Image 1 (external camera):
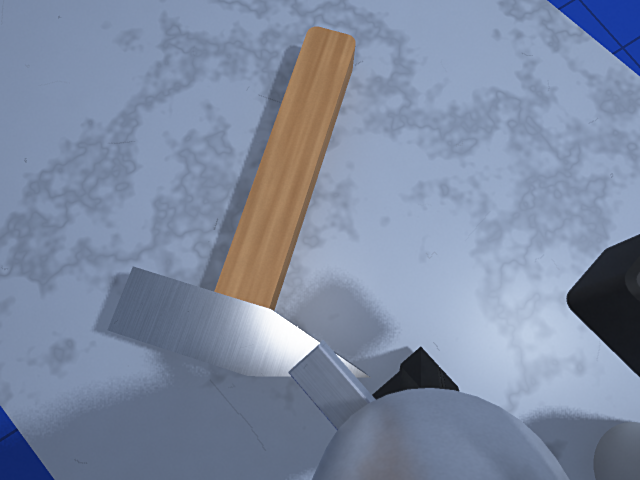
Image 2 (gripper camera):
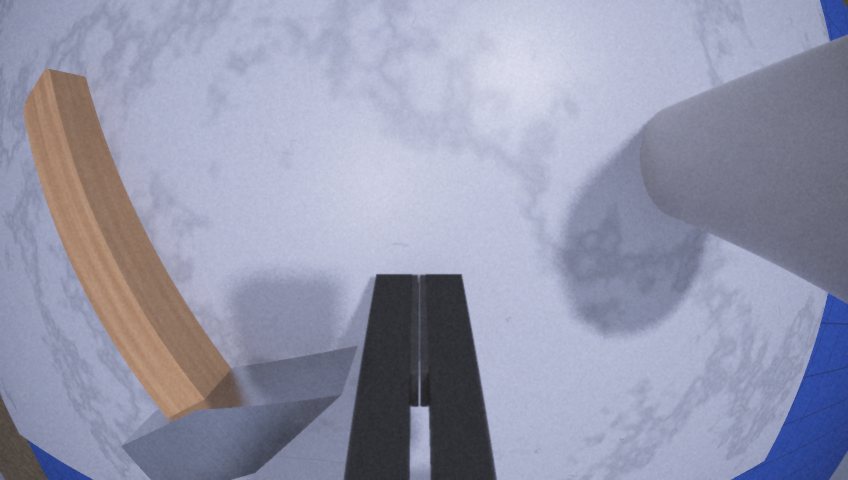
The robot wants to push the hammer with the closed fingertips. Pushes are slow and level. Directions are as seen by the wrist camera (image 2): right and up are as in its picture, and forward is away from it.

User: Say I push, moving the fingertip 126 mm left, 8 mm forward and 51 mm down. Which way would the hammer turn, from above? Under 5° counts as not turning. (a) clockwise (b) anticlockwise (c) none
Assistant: b

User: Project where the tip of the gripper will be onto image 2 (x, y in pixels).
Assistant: [148, 385]

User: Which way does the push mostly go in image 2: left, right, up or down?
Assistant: left

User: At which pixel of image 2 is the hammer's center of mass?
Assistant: [202, 416]

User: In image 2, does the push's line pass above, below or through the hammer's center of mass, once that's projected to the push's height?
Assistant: Above it
